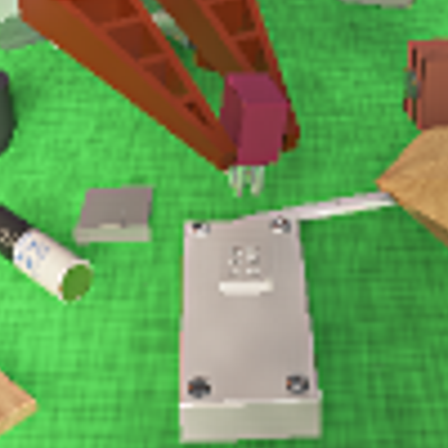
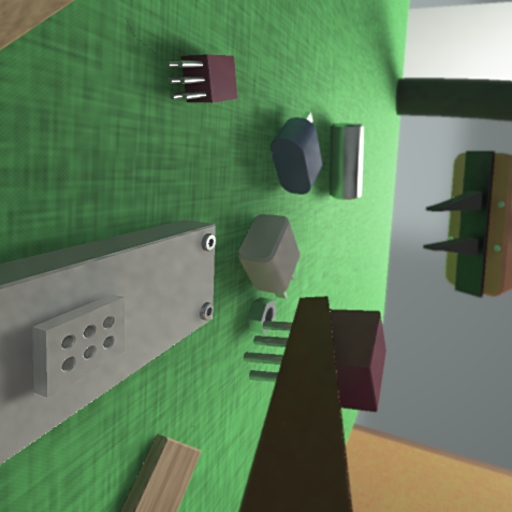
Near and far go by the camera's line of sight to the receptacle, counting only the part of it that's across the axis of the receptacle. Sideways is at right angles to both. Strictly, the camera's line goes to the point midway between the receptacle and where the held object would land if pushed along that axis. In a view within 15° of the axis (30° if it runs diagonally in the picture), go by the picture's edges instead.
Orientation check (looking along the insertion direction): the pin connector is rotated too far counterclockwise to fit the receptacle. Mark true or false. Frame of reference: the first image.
True
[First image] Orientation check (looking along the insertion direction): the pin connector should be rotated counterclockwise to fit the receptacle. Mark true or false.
False
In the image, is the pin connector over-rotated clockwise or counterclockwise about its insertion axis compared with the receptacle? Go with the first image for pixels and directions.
counterclockwise
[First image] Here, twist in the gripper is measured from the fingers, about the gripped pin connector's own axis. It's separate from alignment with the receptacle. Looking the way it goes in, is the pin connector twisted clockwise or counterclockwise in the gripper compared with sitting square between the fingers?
It's twisted clockwise in the gripper.
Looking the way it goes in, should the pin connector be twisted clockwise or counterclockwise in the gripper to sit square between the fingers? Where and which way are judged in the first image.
It should be twisted counterclockwise in the gripper.
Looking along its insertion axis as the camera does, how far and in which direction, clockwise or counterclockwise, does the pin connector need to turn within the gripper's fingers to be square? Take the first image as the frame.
It needs to turn 12° counterclockwise in the fingers.
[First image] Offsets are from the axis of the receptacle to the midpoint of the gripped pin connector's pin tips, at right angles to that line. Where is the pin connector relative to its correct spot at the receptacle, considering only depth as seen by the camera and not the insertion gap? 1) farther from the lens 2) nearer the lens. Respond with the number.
2
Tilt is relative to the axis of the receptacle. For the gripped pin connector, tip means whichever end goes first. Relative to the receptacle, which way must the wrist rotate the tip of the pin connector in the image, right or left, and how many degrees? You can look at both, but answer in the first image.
Right, 9 degrees
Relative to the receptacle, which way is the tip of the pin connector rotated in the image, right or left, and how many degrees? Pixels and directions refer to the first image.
Left, 9 degrees
